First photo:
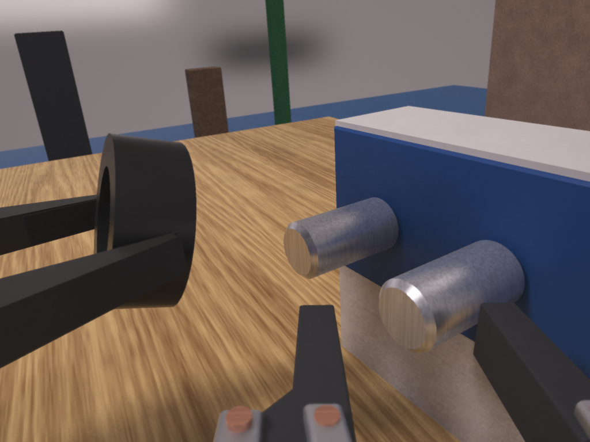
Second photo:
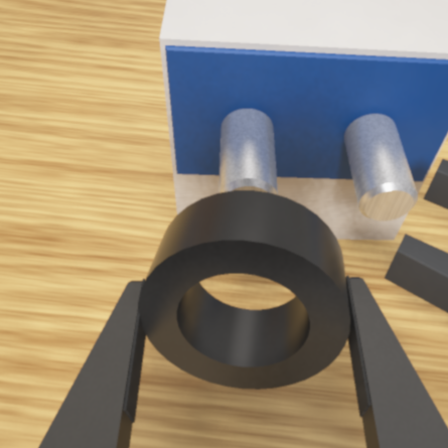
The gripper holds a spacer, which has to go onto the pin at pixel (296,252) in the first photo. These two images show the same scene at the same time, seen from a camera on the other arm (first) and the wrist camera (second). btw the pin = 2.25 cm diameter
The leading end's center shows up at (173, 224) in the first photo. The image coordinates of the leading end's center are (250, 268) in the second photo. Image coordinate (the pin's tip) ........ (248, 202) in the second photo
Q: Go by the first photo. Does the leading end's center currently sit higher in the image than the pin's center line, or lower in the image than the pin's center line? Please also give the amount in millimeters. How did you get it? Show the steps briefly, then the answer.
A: Leading end at (173, 224), pin at (296, 252)
Gap along the axis ≈ 43.6 mm
Pushed straight on, it lands at (290, 192)
Its miss has a component of 58.9 px toward the top of the picture
Scale that way ≈ 2.73 px/mm
Offset = 58.9 / 2.73 = 21.6 mm
Answer: Higher, 21.6 mm

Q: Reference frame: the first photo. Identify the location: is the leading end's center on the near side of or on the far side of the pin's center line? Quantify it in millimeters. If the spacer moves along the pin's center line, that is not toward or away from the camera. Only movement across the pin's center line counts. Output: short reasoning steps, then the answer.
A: The first photo: leading end at (173, 224), pin at (296, 252)
The second photo: leading end at (250, 268), pin at (248, 202)
Let g be the gap along the axis, d the offset away from the first photo's camera, and s the offset downward in the first photo
s ≈ -21.6 mm
In the first photo it looks 33.5 mm out along the axis: 0.88 g + 0.47 d + 0.03 s = 33.5
In the second photo it looks 0.3 mm across the axis (right is positive): -0.92 d + 0.39 s = 0.3
Solving: g = 43.9 mm, d = -9.5 mm
Answer: Near side, 9.5 mm

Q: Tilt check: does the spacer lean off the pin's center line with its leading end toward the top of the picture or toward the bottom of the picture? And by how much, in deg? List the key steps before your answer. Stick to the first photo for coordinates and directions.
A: Leading end at (173, 224)
20 mm back along its center line: (104, 221)
If it were straight, that would be at (107, 242)
The difference has a component of 21.2 px toward the top of the picture
At about 3.42 px/mm, that's 21.2 / 3.42 = 6.2 mm
Its tail end leans asin(6.2 / 20) = 18° that way, so its leading end points toward the bottom of the picture
Answer: Down, 18°

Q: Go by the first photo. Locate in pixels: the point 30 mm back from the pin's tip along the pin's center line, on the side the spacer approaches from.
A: (223, 277)

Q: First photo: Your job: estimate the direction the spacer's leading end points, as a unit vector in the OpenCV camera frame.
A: [0.88, 0.05, 0.47]

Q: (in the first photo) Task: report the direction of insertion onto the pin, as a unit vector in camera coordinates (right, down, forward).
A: [0.84, -0.26, 0.48]

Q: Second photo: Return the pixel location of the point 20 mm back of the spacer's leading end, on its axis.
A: (242, 322)

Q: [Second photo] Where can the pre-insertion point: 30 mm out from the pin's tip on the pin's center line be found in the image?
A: (249, 271)

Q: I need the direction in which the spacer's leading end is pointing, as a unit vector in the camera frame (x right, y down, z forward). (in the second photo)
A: [0.08, -0.56, 0.82]

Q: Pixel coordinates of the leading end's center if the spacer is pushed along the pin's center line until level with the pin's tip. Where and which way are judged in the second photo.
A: (248, 157)
